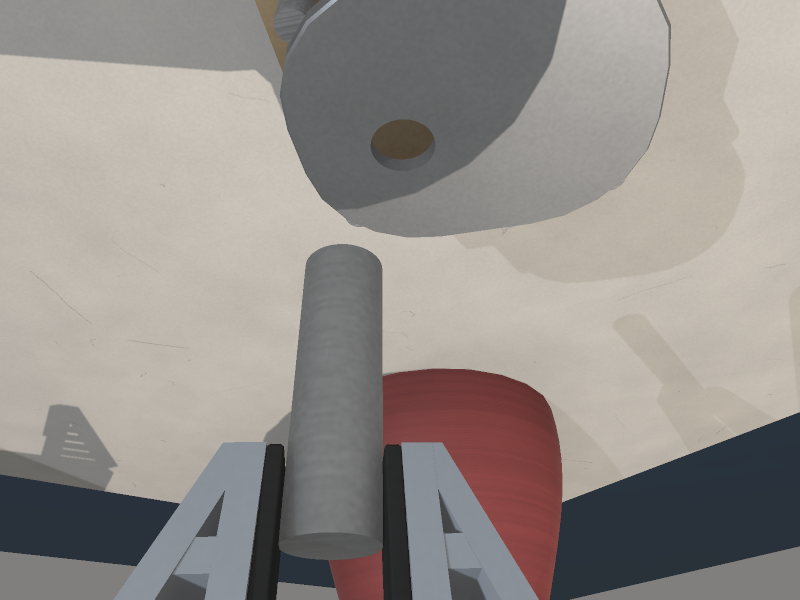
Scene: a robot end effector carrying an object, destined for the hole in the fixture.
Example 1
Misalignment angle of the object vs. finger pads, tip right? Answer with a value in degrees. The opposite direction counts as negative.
1

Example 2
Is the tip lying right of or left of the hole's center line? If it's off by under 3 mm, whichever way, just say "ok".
Left

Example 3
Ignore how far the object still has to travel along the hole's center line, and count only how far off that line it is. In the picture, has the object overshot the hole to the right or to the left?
It has overshot to the left.

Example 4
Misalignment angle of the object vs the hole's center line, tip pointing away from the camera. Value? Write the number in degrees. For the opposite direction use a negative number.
0

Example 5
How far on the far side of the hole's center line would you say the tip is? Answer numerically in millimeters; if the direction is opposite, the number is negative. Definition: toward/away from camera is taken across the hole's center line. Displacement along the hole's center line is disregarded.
-1.5
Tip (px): (344,269)
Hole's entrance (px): (403,146)
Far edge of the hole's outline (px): (401,171)
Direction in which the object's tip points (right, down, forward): [-0.02, -0.79, 0.61]

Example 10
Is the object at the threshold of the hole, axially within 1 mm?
No
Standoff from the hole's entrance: 26.4 mm
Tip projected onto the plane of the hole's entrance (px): (350,137)
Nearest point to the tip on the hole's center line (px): (407,277)
